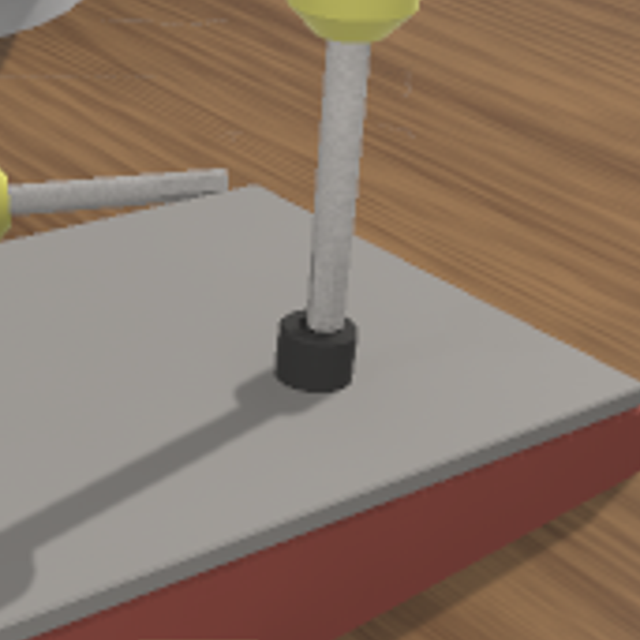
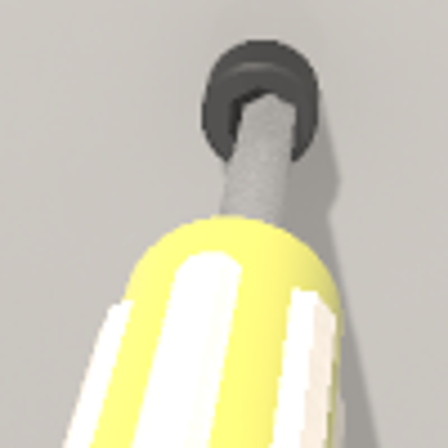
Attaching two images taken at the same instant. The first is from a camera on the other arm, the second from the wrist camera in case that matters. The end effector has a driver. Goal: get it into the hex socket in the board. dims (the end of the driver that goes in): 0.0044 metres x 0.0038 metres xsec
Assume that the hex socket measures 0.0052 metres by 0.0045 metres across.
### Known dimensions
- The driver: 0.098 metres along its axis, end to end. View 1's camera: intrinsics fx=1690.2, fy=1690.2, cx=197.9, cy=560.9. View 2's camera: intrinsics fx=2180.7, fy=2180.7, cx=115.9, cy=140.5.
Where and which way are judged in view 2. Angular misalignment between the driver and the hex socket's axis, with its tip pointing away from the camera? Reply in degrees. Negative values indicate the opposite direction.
-1
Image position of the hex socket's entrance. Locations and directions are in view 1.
(319, 324)
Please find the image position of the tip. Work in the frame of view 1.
(324, 325)
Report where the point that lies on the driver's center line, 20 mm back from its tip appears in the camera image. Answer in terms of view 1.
(339, 151)
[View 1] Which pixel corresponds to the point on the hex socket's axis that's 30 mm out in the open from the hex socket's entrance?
(350, 56)
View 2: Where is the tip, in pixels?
(269, 119)
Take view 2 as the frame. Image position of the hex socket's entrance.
(258, 119)
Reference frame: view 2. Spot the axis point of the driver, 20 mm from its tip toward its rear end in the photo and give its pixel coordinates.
(250, 221)
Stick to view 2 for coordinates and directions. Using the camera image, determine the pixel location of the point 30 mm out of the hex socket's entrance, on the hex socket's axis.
(235, 272)
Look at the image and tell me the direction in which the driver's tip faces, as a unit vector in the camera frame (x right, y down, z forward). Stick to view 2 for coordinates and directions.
[0.13, -0.35, 0.93]
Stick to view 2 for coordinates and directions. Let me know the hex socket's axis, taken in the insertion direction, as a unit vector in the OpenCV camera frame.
[0.11, -0.33, 0.94]
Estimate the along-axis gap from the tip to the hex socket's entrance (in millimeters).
0.2
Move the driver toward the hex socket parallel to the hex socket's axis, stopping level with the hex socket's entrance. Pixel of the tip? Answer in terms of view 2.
(269, 118)
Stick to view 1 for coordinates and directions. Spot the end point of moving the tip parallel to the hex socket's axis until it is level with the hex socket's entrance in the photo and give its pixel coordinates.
(324, 327)
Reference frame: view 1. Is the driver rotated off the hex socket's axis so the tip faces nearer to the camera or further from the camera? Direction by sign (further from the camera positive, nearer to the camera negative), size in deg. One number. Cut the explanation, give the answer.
0
